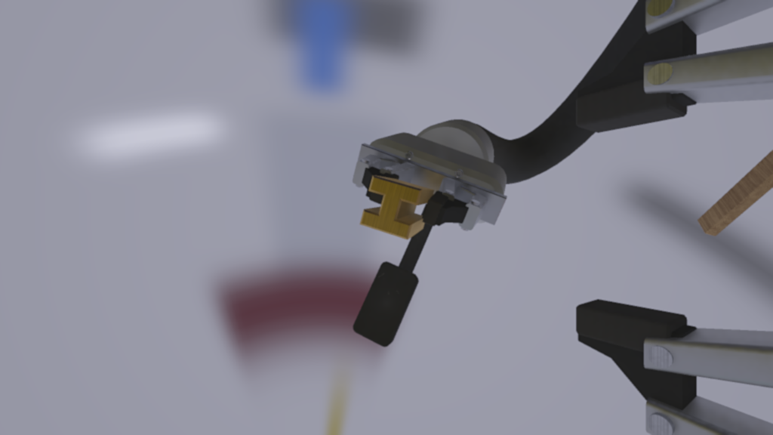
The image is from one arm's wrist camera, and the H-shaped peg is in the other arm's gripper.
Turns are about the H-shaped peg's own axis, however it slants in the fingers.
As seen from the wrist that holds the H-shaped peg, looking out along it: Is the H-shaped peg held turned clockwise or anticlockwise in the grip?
clockwise

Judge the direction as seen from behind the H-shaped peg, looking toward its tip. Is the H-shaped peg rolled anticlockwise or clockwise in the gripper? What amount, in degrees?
clockwise, 5°

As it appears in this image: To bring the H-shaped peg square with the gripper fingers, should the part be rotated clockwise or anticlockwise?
clockwise

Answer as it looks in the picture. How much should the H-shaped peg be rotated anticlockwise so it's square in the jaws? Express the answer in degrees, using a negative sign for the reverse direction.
-5
